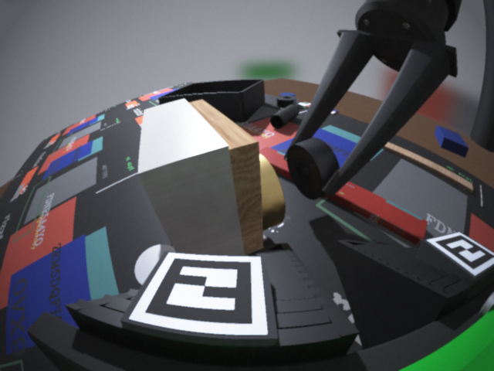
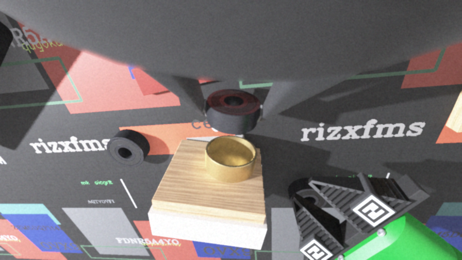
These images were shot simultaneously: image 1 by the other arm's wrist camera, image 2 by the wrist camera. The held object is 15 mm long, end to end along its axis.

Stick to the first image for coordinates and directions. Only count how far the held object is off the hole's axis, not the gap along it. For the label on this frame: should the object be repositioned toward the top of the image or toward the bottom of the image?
Bottom
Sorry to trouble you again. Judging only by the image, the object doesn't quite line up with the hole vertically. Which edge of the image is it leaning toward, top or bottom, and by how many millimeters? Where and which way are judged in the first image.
Top, 2 mm
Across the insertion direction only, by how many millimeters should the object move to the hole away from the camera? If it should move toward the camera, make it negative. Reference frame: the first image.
-2 mm
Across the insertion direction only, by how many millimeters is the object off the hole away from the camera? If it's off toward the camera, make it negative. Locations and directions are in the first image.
+2 mm
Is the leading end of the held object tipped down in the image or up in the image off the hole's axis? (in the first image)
down
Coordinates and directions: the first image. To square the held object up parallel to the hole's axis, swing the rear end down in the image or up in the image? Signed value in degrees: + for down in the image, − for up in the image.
+4
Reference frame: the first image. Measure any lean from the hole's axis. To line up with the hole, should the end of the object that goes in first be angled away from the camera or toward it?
toward
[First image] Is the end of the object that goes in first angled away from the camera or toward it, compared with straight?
away
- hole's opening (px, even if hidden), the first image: [265, 189]
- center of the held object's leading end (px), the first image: [303, 172]
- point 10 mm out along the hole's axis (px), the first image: [280, 183]
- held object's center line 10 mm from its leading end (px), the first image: [314, 167]
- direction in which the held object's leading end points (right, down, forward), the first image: [-0.89, 0.38, -0.23]
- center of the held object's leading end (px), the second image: [231, 118]
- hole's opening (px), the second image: [231, 149]
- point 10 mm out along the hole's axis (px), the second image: [232, 139]
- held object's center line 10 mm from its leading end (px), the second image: [233, 107]
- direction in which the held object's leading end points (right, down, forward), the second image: [-0.07, 0.79, 0.60]
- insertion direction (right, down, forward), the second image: [-0.08, 0.85, 0.53]
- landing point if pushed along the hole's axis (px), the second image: [228, 149]
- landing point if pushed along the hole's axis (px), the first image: [263, 186]
